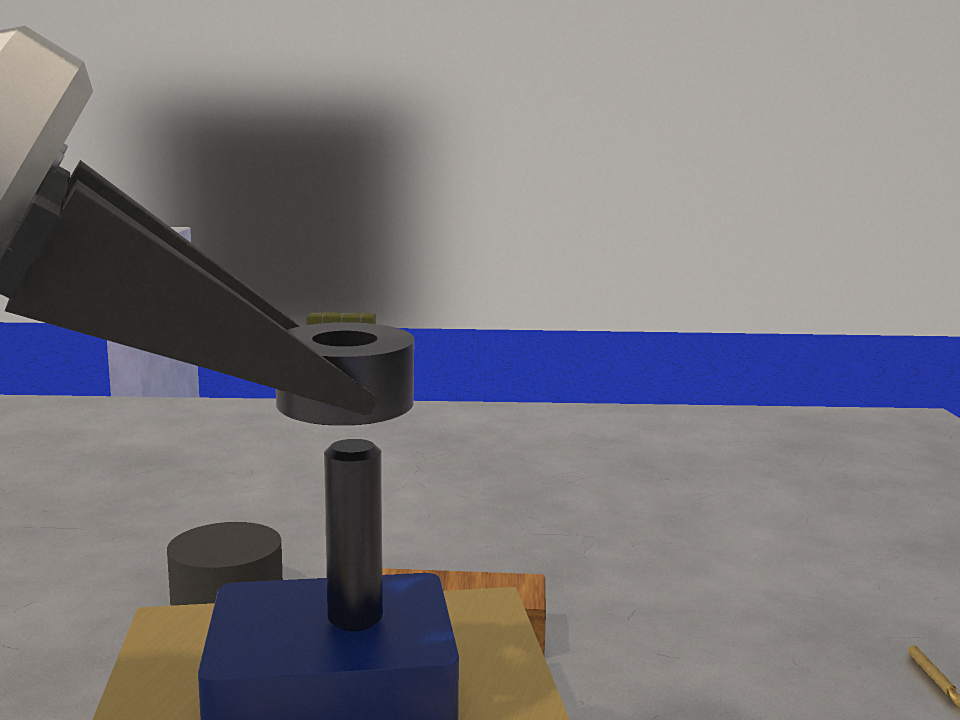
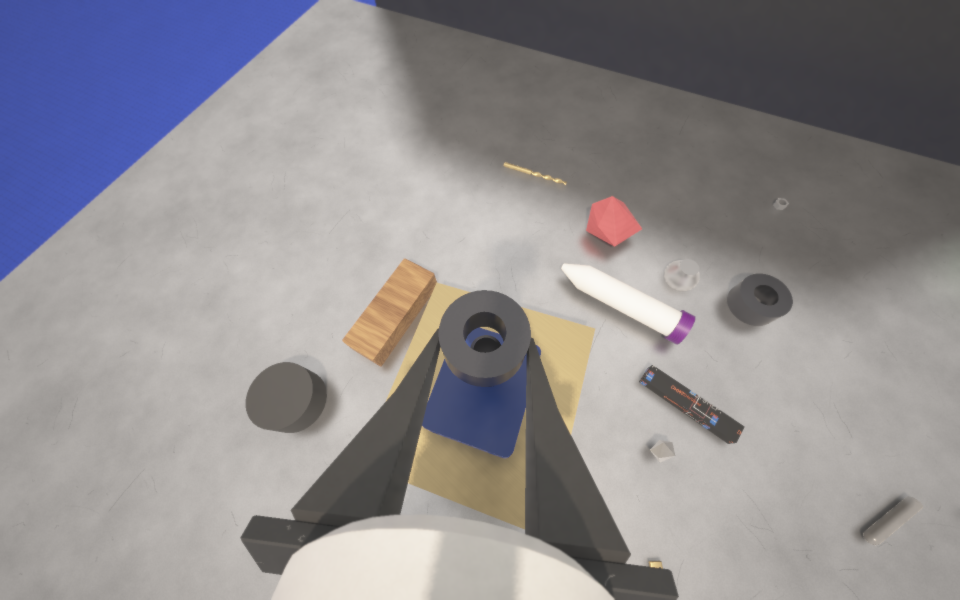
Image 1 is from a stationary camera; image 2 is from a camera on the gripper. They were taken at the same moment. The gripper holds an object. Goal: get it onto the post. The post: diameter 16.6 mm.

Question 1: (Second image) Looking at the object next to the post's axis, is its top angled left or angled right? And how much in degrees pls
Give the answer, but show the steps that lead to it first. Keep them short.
Leading end at (484, 345)
10 mm back along its center line: (484, 338)
If it were straight, that would be at (483, 338)
The difference has a component of 0.9 px right
At about 2.25 px/mm, that's 0.9 / 2.25 = 0.4 mm
Its top leans asin(0.4 / 10) = 2° that way, so its leading end points left
So: right, 2 deg

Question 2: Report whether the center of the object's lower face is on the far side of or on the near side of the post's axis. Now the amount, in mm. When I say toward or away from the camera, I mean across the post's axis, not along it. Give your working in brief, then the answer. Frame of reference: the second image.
The second image: leading end at (484, 345), post at (485, 349)
The first image: leading end at (345, 403), post at (352, 445)
Let g be the gap along the axis, d the offset away from the second image's camera, and s the offset to the right in the second image
s ≈ -0.6 mm
In the second image it looks 2.0 mm out along the axis: 0.29 g + 0.96 d = 2.0
In the first image it looks 12.0 mm out along the axis: 0.95 g + 0.13 d - 0.28 s = 12.0
Solving: g = 12.7 mm, d = -1.8 mm
So: near side, 1.8 mm
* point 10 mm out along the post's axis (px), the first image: (352, 412)
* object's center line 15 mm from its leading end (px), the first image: (345, 352)
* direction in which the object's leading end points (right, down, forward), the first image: [-0.03, 0.96, 0.27]
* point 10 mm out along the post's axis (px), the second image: (485, 343)
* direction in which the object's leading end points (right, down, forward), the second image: [0.00, 0.41, 0.91]
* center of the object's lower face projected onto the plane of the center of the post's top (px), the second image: (485, 352)
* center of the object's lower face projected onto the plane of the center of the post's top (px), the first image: (346, 445)

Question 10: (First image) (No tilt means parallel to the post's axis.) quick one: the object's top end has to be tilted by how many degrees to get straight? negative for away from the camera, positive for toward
-2°
